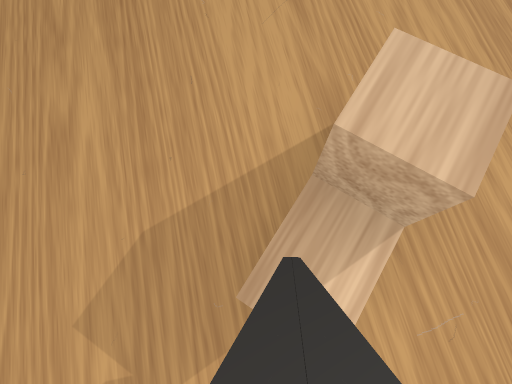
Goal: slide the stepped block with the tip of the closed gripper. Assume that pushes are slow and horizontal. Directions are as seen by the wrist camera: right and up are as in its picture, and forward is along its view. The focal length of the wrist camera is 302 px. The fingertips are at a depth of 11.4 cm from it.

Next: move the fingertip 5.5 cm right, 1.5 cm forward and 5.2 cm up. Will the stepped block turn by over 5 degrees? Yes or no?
No

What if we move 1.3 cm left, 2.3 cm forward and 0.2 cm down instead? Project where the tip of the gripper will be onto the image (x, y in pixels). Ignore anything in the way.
[255, 256]
